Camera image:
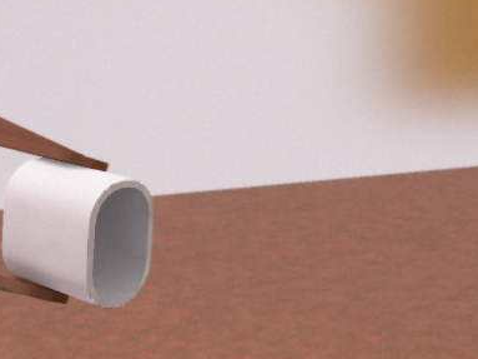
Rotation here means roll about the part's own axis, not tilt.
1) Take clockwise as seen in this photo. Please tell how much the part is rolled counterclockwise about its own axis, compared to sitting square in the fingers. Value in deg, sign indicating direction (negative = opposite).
19
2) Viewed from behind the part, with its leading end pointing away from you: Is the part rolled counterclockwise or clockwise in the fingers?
Clockwise
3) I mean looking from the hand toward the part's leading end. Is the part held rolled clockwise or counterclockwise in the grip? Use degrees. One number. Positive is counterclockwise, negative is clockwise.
-19
